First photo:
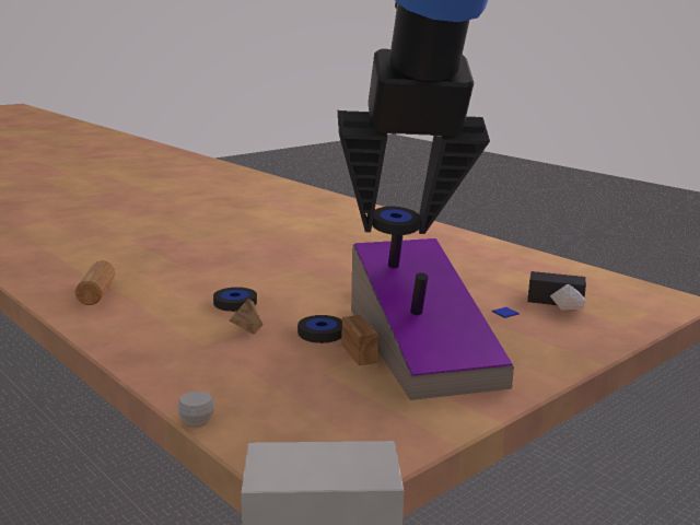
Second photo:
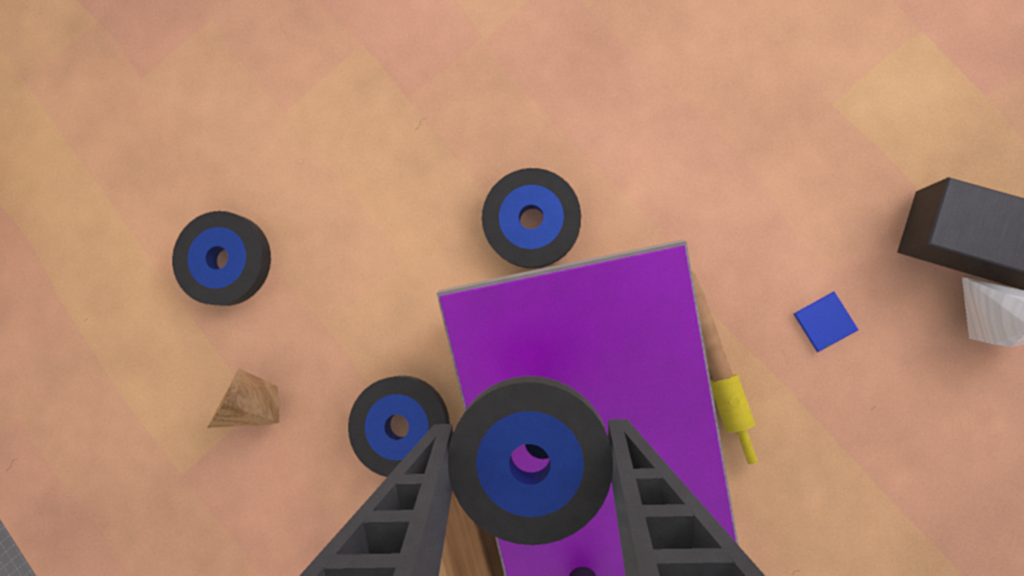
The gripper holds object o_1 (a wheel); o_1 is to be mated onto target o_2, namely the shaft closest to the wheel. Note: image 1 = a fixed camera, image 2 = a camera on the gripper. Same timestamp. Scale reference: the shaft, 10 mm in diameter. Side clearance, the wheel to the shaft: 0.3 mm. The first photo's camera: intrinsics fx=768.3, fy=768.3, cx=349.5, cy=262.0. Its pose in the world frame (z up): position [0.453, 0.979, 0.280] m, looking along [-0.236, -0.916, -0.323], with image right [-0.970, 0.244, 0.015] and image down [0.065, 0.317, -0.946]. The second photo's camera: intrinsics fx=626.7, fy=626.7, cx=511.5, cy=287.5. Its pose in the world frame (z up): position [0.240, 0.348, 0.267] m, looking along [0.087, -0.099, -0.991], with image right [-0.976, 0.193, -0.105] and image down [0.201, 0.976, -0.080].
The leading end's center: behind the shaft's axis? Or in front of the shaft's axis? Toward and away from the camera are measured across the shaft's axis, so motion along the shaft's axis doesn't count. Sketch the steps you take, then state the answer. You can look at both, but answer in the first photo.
The first photo: leading end at [395, 225], shaft at [397, 231]
The second photo: leading end at [530, 452], shaft at [542, 442]
Let g be the gap along the axis, d the offset away from the first photo's camera, and s the offset to the right in the first photo
s ≈ -3.0 mm
In the first photo it looks 4.9 mm out along the axis: 0.86 g + 0.51 d = 4.9
In the second photo it looks 2.8 mm out along the axis: 0.41 g - 0.9 d + 0.13 s = 2.8
Solving: g = 6.1 mm, d = -0.7 mm
Final answer: in front
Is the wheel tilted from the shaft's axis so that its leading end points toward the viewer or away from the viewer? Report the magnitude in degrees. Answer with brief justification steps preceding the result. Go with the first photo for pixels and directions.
If it were straight, the wheel would be seen about 60° from end-on
It's seen about 67° from end-on
Its tail end leans 67 - 60 = 7° away from the viewer, so its leading end points toward the viewer
Final answer: 7 degrees toward
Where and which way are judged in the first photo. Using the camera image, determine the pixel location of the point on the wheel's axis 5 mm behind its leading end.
[395, 220]
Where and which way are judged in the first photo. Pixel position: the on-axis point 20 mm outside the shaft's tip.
[400, 211]
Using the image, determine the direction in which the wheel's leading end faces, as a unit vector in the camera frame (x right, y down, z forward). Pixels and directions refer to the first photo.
[-0.06, 0.89, 0.44]
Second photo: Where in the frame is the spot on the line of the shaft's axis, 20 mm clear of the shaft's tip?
[542, 476]
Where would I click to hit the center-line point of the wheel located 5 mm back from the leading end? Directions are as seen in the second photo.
[530, 459]
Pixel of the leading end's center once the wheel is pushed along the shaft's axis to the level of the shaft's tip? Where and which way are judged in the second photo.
[531, 443]
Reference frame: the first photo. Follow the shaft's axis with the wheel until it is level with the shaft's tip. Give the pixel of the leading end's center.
[394, 231]
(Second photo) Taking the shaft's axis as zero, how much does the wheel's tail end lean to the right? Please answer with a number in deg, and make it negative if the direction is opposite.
-1
